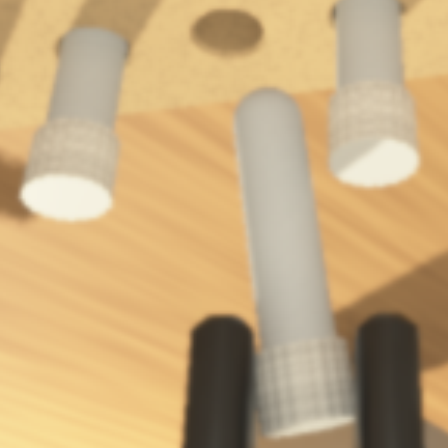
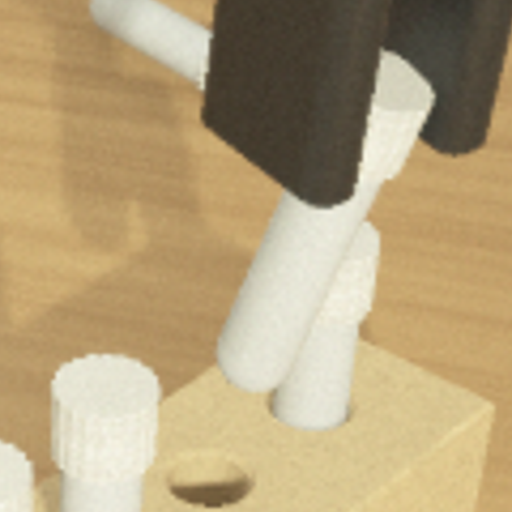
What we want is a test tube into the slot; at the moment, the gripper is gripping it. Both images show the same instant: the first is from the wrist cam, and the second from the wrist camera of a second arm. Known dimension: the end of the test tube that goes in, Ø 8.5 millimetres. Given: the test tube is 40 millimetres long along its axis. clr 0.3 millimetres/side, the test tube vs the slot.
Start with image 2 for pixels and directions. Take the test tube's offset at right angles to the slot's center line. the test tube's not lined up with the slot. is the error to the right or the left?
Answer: to the right
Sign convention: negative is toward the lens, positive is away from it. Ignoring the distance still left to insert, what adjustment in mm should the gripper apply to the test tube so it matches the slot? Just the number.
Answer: -4.4
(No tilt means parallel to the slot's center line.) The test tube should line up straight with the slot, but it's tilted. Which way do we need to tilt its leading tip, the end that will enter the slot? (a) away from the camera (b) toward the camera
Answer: b
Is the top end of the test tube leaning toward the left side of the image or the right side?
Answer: Right side
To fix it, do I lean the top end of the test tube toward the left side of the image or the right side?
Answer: Left side
